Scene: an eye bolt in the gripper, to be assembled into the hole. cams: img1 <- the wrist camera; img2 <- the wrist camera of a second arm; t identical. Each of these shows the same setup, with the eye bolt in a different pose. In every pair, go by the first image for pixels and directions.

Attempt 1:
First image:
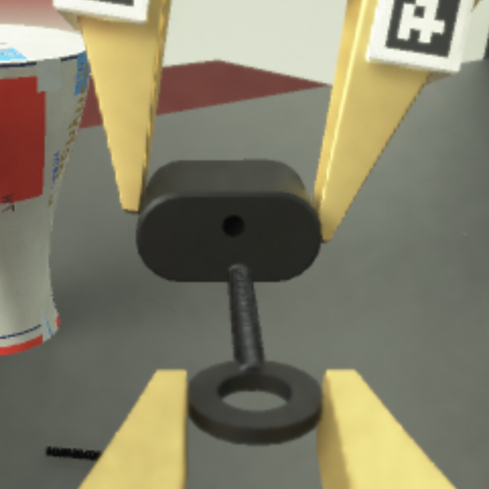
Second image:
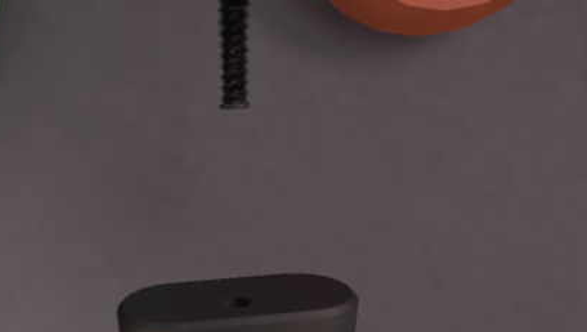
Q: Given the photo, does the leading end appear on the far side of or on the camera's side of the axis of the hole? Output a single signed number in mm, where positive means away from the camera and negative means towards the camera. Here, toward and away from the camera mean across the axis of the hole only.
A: 0
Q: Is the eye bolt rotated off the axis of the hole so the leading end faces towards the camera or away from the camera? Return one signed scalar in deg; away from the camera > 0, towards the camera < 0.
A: 0
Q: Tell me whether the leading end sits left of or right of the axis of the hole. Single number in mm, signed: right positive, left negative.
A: 0
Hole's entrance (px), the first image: (233, 226)
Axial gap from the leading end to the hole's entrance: 25 mm

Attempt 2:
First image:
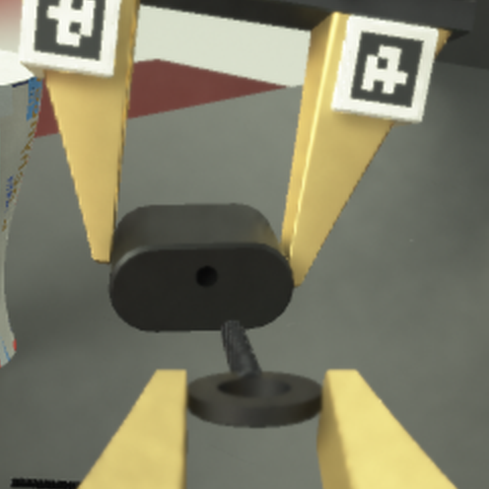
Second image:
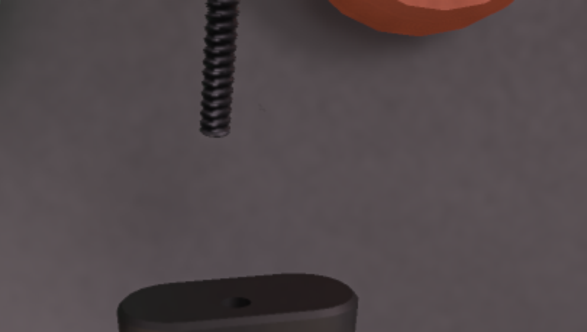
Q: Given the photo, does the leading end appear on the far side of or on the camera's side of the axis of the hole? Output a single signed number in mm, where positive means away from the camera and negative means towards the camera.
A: +1
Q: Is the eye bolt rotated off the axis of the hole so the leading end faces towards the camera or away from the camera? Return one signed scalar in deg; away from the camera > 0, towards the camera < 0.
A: +15
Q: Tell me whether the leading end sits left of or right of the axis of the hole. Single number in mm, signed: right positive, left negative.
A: +2
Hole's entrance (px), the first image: (206, 276)
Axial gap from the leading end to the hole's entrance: 23 mm

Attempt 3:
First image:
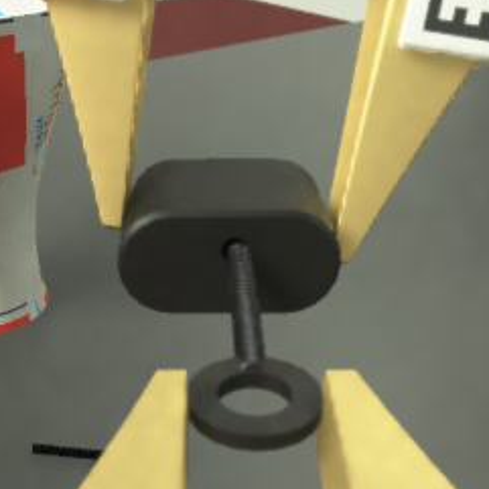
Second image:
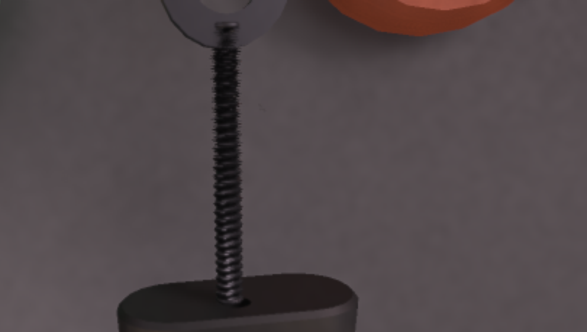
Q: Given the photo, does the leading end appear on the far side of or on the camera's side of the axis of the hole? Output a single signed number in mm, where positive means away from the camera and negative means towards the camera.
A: +1
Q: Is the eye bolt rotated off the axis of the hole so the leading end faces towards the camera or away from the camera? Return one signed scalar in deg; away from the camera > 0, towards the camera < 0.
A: -1
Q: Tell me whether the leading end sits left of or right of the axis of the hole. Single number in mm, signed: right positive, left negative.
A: +1
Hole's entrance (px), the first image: (234, 250)
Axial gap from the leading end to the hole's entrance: 0 mm

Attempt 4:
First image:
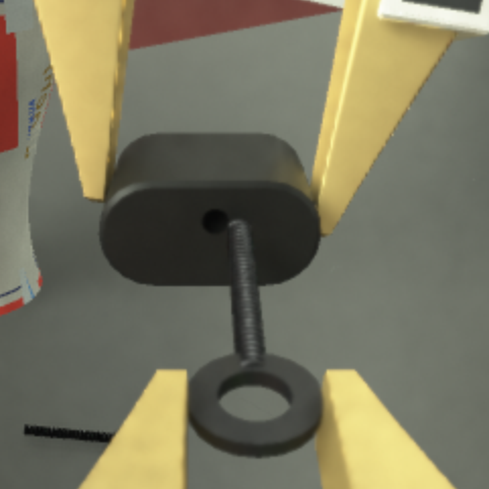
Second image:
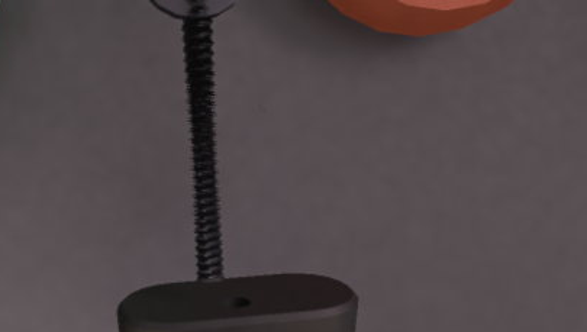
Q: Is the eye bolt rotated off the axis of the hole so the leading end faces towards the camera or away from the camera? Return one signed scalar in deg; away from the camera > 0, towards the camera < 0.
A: -7
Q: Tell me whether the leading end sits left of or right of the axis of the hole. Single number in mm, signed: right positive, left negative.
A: +4
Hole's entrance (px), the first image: (215, 221)
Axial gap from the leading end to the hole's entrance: 4 mm
